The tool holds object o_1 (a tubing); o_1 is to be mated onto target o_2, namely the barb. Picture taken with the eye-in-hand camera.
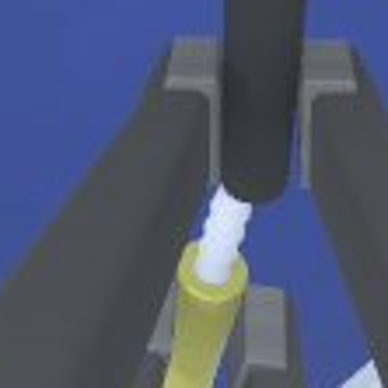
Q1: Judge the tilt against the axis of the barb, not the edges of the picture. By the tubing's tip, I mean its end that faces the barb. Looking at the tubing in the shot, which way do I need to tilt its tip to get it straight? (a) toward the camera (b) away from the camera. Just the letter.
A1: a
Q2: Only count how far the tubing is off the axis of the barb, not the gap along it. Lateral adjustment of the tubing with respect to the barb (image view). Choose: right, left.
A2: Left
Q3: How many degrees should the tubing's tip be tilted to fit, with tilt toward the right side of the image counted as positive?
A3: -9°
